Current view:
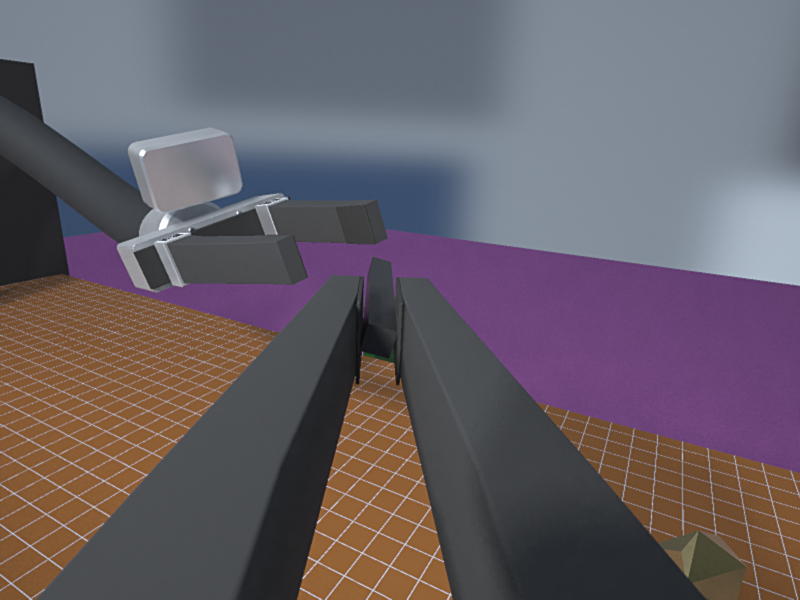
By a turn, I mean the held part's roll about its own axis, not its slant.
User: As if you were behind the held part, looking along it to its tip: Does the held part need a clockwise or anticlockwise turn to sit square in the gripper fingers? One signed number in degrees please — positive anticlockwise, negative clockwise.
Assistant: 15
